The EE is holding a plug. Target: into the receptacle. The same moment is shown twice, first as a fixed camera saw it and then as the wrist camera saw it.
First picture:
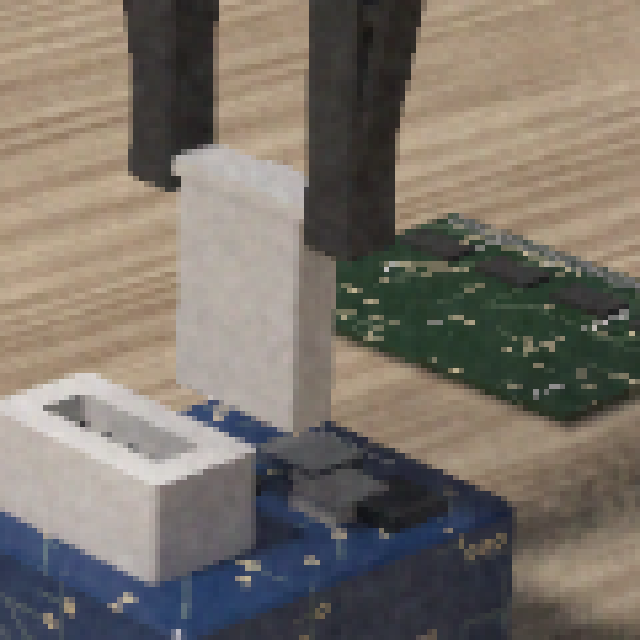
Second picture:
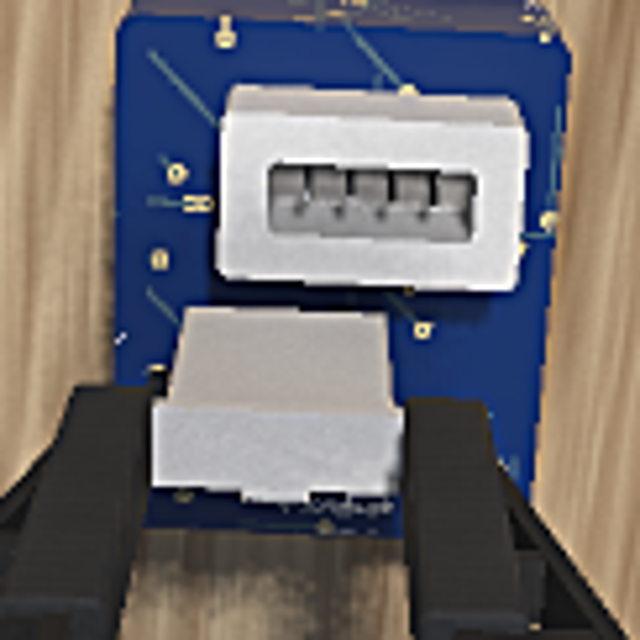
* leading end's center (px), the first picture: (252,402)
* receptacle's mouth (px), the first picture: (120,427)
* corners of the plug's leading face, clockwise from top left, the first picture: (173,383), (213,369), (333,421), (292,436)
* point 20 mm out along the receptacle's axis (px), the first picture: (123,269)
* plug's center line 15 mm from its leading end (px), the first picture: (255,284)
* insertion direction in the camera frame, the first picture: [0.01, 0.96, 0.29]
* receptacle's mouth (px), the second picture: (371,203)
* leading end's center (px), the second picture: (285,341)
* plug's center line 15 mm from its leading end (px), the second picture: (281,395)
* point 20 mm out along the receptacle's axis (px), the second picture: (374,263)
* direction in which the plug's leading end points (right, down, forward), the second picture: [-0.02, -0.37, 0.93]
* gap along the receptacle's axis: 2 mm
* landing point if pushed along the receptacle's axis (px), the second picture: (285,335)
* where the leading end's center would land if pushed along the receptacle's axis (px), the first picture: (252,418)

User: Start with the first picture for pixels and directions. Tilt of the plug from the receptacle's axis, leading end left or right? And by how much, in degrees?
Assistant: 0°

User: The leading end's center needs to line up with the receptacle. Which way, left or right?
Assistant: left

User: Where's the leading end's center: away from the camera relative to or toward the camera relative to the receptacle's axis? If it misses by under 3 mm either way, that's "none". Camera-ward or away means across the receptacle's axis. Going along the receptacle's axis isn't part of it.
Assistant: away

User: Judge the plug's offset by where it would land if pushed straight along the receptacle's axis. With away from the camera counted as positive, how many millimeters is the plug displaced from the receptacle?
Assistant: 4 mm

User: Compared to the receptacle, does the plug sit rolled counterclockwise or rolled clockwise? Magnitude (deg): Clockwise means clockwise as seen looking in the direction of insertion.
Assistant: 0°

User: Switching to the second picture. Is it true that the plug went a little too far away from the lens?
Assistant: Yes
